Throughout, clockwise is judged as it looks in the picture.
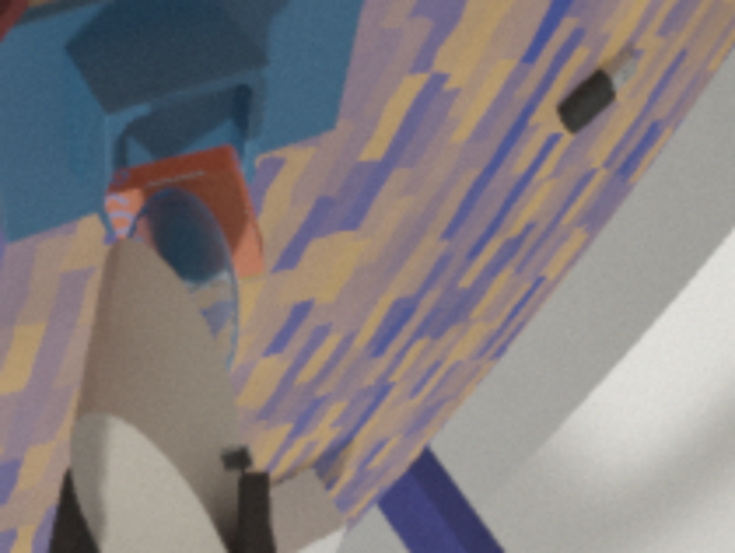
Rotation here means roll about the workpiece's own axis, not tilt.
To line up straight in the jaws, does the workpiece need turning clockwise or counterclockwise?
Clockwise
